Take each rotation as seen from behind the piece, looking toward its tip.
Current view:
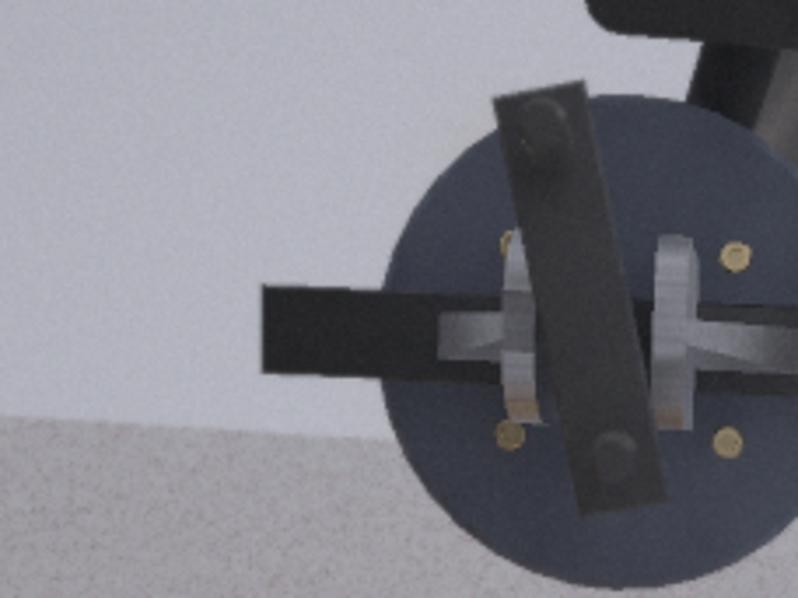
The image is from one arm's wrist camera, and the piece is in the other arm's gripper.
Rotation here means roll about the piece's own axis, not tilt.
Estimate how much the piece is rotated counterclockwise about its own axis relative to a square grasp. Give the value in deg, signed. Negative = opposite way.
-14
